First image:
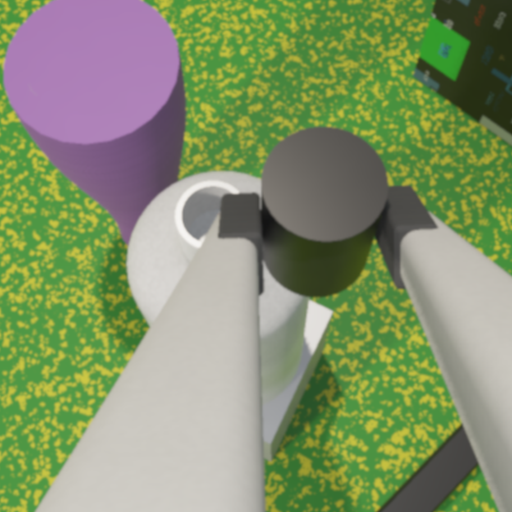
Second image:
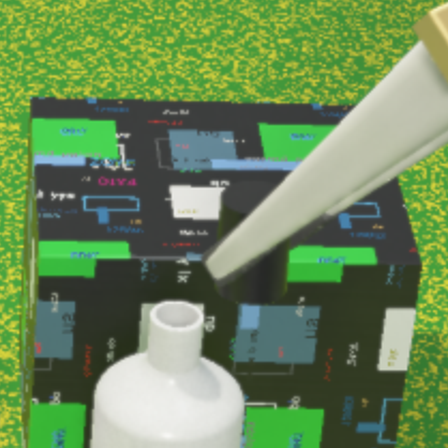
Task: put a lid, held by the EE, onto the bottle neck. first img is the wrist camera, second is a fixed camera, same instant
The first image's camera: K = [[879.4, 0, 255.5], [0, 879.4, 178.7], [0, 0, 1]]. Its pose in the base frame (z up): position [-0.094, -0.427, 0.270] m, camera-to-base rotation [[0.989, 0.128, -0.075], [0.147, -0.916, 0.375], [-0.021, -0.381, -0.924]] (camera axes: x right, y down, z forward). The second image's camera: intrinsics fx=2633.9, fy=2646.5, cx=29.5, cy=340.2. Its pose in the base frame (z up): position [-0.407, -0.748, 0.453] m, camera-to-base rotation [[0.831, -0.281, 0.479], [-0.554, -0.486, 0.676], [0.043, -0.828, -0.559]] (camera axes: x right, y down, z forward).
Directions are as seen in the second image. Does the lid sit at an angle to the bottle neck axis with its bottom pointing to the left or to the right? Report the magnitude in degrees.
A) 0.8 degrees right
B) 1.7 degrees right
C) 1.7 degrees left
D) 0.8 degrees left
B

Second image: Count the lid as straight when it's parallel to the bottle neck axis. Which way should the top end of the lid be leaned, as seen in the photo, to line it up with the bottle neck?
Right

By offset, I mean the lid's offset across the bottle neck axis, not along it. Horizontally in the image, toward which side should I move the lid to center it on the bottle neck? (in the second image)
The left.

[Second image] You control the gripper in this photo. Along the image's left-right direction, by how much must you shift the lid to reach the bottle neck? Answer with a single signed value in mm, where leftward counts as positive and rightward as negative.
+15 mm

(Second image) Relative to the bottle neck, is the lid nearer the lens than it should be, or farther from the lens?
Farther

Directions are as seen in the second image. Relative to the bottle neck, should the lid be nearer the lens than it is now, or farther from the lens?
Nearer

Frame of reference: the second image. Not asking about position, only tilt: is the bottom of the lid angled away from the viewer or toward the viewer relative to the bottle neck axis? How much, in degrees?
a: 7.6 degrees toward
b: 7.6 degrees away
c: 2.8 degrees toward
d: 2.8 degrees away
c
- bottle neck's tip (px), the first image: [211, 214]
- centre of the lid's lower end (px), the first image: [314, 246]
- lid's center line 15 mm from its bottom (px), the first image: [321, 204]
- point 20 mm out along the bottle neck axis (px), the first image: [201, 161]
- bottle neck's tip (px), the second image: [177, 315]
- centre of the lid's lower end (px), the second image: [250, 288]
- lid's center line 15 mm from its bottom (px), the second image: [254, 226]
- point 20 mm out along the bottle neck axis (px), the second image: [184, 235]
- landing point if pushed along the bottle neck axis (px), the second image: [248, 304]
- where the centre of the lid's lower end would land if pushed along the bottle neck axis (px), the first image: [313, 255]

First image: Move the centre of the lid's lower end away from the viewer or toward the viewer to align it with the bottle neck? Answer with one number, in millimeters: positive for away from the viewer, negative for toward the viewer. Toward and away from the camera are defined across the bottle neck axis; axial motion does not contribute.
+7

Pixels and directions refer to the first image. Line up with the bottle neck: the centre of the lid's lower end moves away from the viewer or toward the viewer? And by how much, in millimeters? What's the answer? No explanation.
7 mm away

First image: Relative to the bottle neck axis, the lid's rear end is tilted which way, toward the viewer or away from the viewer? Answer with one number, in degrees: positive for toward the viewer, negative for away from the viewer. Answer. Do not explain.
-3.1
